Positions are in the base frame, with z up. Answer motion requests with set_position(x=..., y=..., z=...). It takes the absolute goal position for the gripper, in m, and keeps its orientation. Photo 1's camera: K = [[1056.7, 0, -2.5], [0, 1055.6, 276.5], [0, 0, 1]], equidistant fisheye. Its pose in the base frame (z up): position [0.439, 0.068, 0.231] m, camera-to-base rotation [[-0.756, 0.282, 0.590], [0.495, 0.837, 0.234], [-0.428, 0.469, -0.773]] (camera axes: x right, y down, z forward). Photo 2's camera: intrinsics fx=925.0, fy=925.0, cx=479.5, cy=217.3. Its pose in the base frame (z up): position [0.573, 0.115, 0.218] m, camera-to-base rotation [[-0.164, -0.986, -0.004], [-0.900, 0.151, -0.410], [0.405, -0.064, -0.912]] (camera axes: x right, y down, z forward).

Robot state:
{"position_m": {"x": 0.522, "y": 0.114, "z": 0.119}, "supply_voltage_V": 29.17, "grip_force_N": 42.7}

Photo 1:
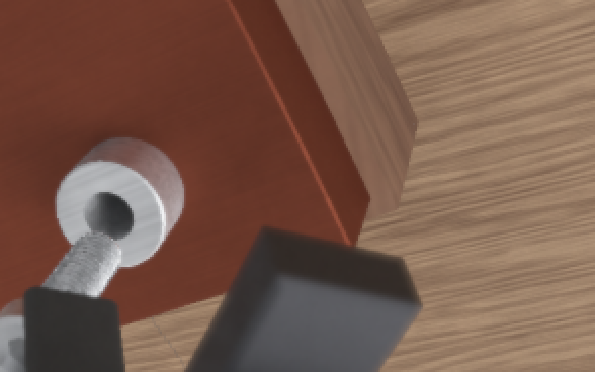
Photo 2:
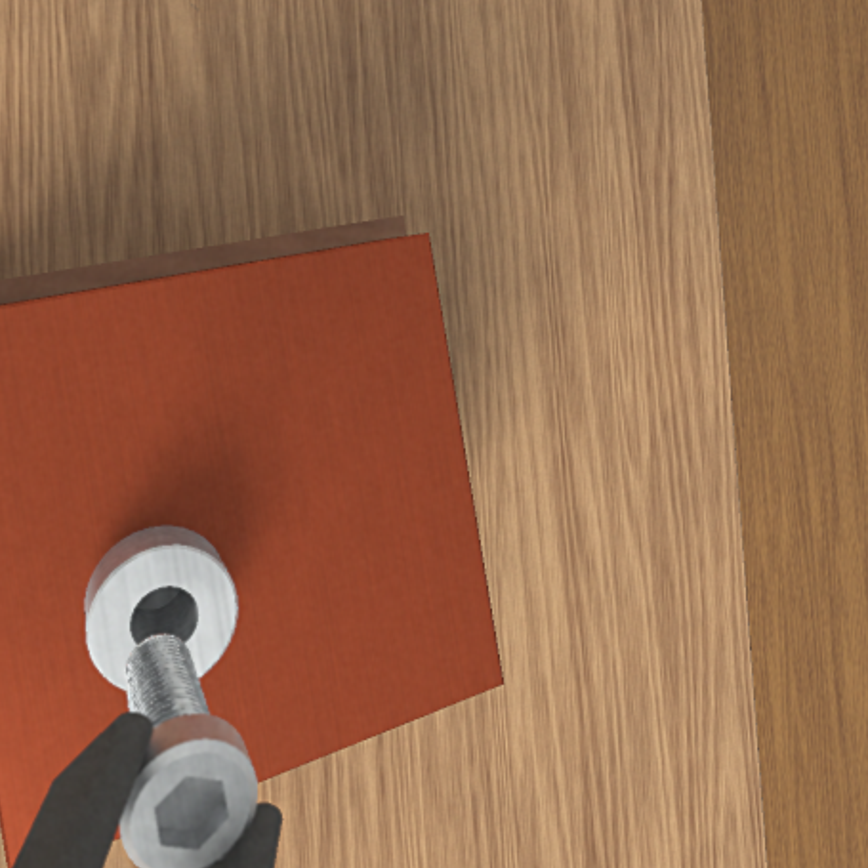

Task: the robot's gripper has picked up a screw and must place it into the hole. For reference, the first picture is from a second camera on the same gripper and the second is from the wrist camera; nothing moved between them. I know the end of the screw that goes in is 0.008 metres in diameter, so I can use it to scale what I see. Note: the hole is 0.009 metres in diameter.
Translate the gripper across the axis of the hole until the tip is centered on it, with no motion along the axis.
set_position(x=0.523, y=0.112, z=0.119)

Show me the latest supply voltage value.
29.17 V
